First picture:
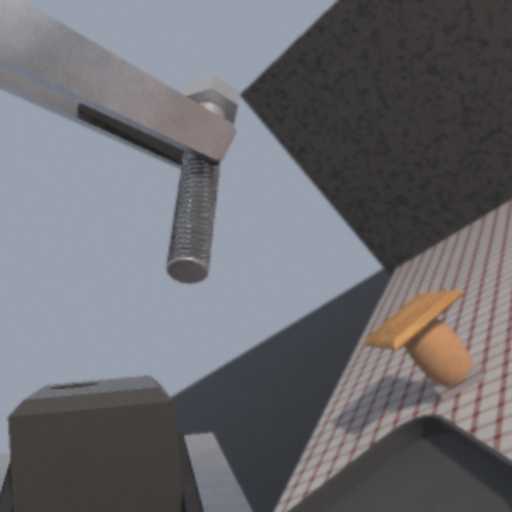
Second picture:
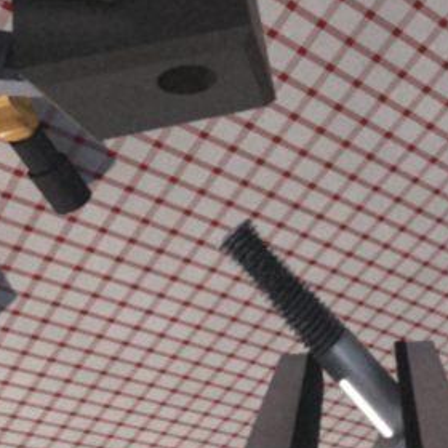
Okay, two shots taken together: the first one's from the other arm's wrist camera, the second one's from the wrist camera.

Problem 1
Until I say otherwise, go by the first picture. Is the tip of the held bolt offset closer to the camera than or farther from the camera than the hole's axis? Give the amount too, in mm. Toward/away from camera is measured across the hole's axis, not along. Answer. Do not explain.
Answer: closer, 0.4 mm
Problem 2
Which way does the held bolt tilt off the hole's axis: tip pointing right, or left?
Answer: left
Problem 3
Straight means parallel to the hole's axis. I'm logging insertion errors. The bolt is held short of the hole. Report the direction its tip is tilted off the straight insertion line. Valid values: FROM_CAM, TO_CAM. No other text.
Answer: TO_CAM
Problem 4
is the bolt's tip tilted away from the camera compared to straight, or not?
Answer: no
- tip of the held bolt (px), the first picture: (187, 272)
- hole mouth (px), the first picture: (74, 386)
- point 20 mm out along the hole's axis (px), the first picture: (65, 273)
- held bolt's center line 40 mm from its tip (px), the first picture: (206, 125)
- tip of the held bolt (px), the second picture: (232, 232)
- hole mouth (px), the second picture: (187, 80)
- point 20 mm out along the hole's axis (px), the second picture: (205, 206)
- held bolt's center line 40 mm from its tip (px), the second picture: (386, 404)
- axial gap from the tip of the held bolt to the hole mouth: 18.3 mm
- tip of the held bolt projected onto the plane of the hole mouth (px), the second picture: (217, 137)
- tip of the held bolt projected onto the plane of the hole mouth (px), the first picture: (197, 374)
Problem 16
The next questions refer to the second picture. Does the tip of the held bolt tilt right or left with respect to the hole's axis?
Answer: left
